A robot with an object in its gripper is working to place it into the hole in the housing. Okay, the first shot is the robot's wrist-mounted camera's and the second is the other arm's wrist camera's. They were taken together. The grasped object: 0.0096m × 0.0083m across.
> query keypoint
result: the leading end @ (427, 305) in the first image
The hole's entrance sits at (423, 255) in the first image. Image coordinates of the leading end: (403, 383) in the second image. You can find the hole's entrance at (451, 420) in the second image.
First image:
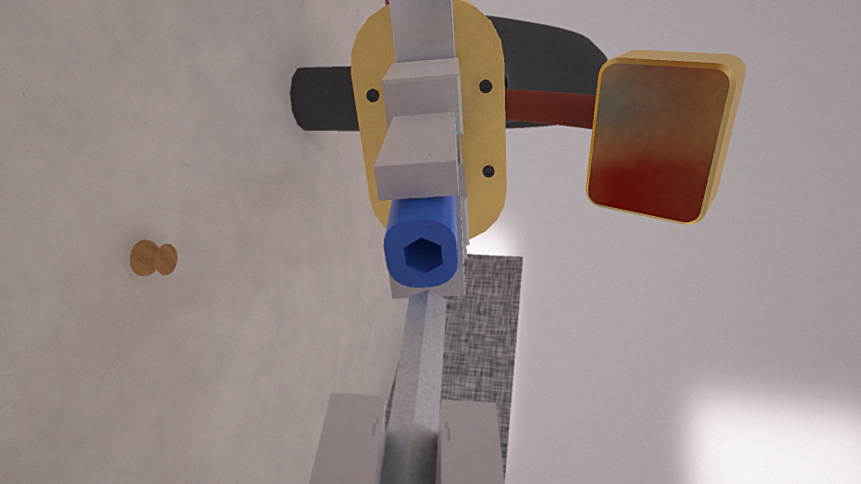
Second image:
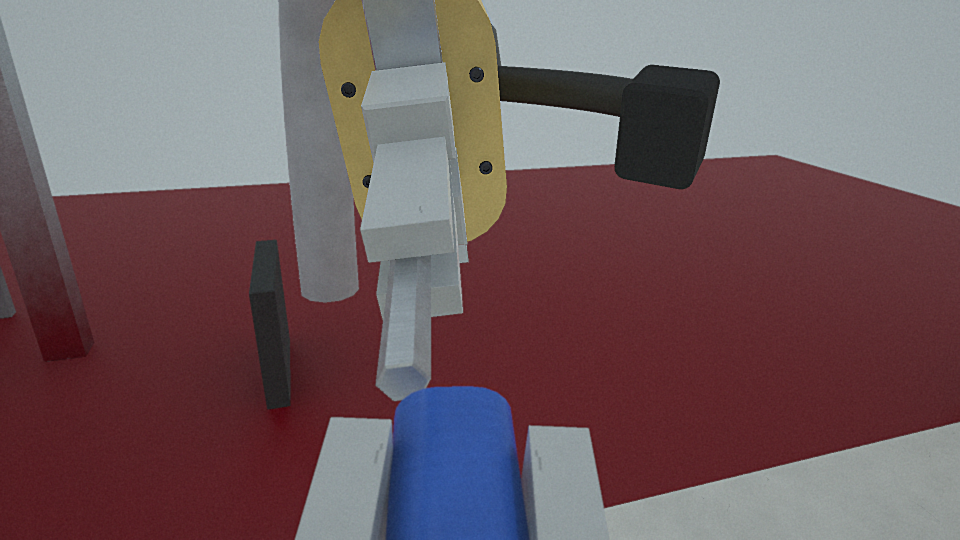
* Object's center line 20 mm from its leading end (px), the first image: (420, 371)
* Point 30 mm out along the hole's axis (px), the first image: (417, 346)
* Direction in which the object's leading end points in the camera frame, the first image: [0.06, -0.53, 0.85]
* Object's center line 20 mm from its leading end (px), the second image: (407, 314)
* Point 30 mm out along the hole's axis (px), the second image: (447, 307)
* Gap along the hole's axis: 8.0 mm
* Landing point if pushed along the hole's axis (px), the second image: (400, 419)
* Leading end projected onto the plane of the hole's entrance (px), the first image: (428, 284)
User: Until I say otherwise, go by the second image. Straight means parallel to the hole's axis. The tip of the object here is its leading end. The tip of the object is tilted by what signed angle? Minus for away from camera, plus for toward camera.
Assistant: +2°
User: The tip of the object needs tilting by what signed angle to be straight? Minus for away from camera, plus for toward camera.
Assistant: -2°
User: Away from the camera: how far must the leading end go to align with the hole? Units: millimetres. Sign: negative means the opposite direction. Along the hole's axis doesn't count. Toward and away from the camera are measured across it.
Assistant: +0.4
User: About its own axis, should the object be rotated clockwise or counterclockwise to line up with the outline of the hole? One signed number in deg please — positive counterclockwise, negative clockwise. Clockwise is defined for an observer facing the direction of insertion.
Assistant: +9
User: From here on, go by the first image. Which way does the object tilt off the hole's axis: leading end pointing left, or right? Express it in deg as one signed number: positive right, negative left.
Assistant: +2
